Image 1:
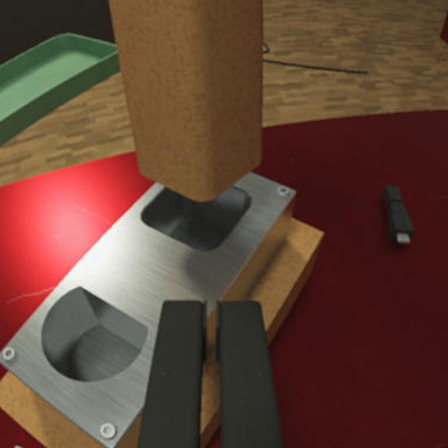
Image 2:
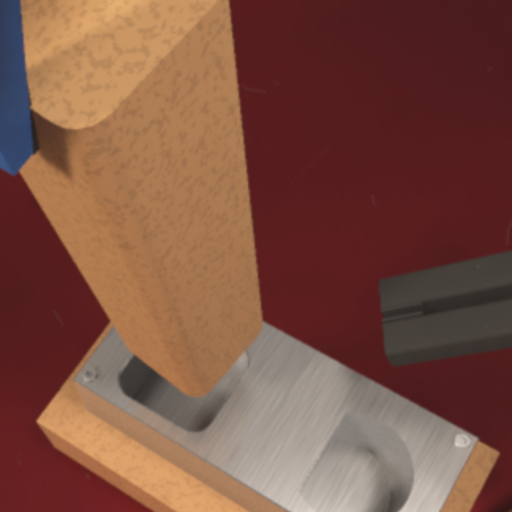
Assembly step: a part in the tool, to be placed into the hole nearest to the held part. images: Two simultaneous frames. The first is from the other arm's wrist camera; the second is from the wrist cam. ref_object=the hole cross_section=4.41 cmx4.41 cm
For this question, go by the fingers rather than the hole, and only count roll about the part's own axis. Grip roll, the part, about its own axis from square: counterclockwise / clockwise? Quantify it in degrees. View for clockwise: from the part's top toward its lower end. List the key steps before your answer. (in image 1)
Across its lower end, its midline runs from [166, 149] to [238, 180]
Square in the fingers, that would run from [161, 153] to [243, 176]
So it's rolled about 10° clockwise
Answer: clockwise, 10°

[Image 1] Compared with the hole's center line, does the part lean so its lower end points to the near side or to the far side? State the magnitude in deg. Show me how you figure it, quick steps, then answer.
If it were straight, the part would be seen about 50° from end-on
It's seen about 57° from end-on
Its top leans 57 - 50 = 7° to the far side, so its lower end points to the near side
Answer: near side, 7°

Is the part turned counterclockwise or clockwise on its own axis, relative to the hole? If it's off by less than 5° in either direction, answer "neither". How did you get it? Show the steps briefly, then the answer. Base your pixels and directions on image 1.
Across its lower end, its midline runs from [166, 149] to [238, 180]
Matched to the hole, that would run from [162, 152] to [242, 176]
So it's rolled about 8° clockwise
Answer: clockwise

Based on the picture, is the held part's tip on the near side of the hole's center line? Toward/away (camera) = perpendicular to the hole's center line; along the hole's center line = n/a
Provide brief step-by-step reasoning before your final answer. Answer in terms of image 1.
Image 1: lower end at [200, 163], hole at [196, 206]
Image 2: lower end at [192, 331], hole at [183, 369]
Let g be the gap along the axis, d the offset away from image 1's camera, and s the offset to the right in image 1
s ≈ 2.6 mm
In image 1 it looks 18.7 mm out along the axis: 0.69 g + 0.72 d - 0.01 s = 18.7
In image 2 it looks 4.4 mm across the axis (right is positive): -1.0 d + 0.02 s = 4.4
Solving: g = 31.7 mm, d = -4.3 mm
Answer: yes

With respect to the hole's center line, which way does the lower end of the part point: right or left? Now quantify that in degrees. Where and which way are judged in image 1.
right, 2°

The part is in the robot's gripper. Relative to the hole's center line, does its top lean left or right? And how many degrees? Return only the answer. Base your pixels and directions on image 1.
left, 2°
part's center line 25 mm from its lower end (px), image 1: [196, 112]
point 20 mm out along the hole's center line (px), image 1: [195, 177]
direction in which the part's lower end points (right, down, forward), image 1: [0.05, 0.64, 0.76]
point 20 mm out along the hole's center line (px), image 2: [182, 350]
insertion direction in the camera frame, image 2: [0.06, 0.36, 0.93]
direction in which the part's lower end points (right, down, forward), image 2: [0.19, 0.31, 0.93]
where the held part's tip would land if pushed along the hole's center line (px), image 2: [193, 363]
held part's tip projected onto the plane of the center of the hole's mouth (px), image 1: [202, 213]

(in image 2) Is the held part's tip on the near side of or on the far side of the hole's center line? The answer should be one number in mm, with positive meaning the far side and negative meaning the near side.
2.5

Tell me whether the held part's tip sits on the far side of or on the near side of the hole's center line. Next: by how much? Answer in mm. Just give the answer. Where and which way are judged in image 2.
far side, 2.5 mm
